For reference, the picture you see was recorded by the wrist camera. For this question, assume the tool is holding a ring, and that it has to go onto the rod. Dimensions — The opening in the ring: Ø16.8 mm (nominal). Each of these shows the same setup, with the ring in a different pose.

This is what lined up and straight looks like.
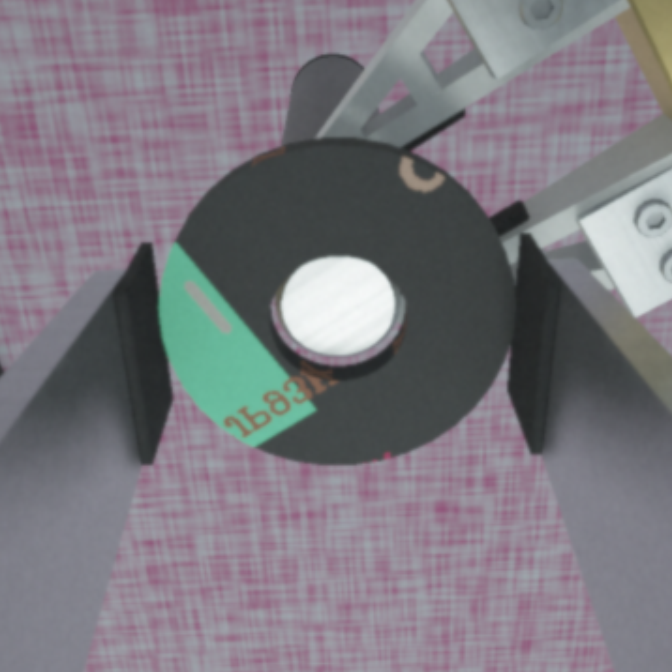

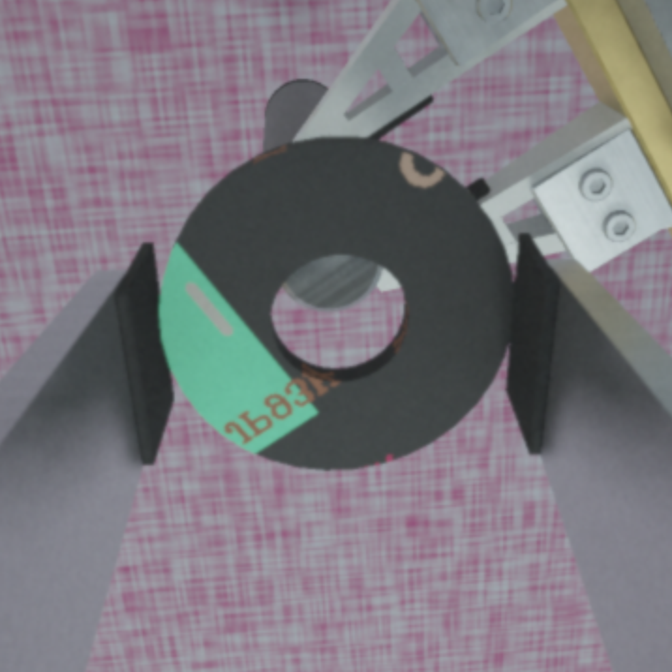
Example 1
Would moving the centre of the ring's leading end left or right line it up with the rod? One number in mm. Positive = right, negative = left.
0.0
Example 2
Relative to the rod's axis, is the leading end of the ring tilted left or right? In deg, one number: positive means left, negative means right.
0
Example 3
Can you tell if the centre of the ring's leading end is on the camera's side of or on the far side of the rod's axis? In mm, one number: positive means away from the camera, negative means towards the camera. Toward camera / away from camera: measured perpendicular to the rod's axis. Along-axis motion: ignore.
0.0
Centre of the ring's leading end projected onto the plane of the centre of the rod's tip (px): (329,263)
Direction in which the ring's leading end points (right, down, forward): [-0.08, -0.41, 0.91]
